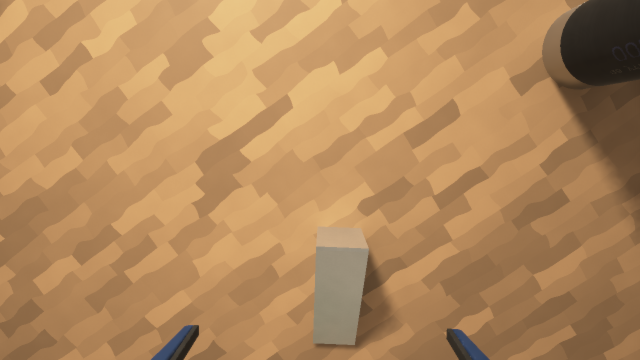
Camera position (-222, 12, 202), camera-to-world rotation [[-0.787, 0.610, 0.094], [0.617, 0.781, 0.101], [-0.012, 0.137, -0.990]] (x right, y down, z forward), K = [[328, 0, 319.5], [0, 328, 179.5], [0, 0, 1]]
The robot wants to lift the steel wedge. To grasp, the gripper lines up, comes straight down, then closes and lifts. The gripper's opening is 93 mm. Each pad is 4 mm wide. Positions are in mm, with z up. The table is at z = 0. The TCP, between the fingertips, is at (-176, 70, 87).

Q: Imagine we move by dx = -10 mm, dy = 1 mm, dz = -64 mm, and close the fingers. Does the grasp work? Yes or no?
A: Yes

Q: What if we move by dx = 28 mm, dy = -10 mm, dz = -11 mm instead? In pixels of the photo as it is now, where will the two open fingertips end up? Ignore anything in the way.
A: (143, 334) and (367, 337)

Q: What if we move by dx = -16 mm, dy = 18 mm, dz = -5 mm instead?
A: (264, 332) and (502, 335)

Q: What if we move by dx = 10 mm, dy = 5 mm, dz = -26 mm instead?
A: (211, 315) and (413, 318)

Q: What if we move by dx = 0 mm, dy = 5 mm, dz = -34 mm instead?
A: (232, 295) and (426, 298)

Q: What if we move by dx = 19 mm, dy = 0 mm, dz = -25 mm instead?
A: (189, 320) and (392, 323)

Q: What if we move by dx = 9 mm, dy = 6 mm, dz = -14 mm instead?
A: (205, 331) and (424, 334)
